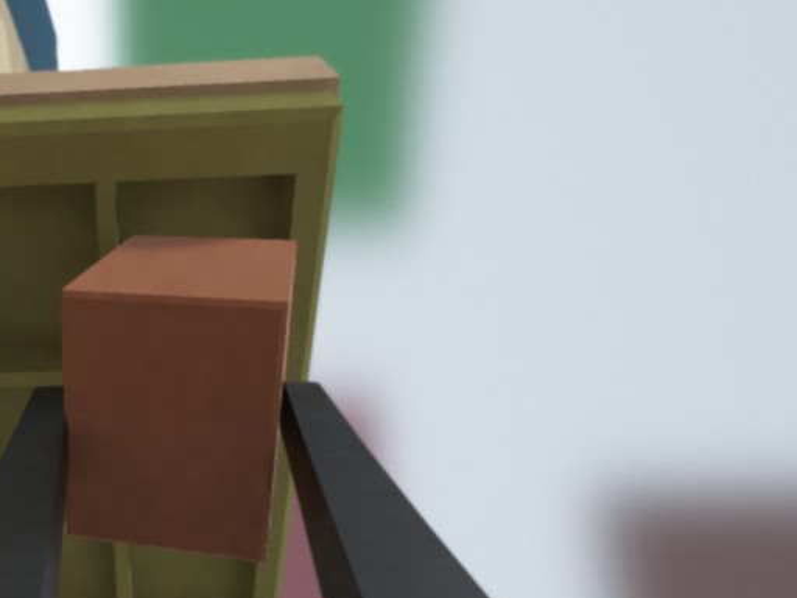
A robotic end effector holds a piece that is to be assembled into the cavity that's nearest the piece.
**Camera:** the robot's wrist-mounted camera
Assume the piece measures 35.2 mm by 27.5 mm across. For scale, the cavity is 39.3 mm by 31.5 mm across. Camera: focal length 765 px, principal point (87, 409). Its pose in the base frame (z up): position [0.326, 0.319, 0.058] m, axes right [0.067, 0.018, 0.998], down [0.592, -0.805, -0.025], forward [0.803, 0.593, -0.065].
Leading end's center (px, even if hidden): (208, 337)
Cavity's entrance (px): (201, 279)
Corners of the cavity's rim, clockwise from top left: (115, 181), (296, 173), (277, 365), (122, 369)
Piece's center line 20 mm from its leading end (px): (192, 372)
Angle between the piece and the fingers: 18.5°
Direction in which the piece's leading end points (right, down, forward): [0.27, -0.36, 0.89]
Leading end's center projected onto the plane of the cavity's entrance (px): (202, 300)
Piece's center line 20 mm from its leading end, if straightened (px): (220, 400)

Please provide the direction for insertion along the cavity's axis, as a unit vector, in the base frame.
[0.31, 0.95, 0.00]

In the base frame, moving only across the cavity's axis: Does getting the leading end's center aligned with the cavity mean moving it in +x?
No

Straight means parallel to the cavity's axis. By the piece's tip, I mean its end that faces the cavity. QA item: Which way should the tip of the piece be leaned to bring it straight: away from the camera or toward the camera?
The tip should be leaned 15.9° toward the camera.

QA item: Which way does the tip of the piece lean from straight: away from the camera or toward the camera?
The tip leans 15.9° away from the camera.

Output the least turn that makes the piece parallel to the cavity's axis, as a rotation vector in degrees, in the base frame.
[-12, 4, 14]

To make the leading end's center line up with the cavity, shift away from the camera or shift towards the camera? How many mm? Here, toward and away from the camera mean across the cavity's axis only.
4.4 mm towards

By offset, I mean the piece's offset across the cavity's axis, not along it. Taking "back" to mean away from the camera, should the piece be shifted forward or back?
forward

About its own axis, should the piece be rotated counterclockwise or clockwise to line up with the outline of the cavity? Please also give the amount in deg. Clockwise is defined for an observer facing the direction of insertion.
0.6° counterclockwise

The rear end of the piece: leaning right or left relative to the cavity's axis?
Left

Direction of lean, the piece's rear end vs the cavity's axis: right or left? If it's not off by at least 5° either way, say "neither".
Left

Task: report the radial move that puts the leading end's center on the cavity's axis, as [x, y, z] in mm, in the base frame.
[-4.2, 1.4, -0.1]
